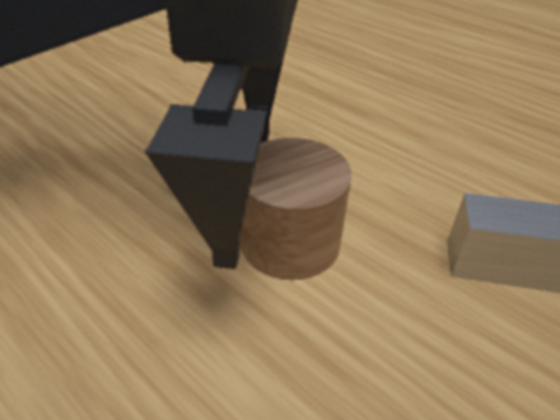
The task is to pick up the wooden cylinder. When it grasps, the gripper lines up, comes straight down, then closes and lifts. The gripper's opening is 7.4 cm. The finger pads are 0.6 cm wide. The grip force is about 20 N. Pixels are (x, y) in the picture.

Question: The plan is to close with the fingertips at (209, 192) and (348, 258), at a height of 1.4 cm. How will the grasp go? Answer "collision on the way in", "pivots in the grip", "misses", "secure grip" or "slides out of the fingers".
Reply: secure grip
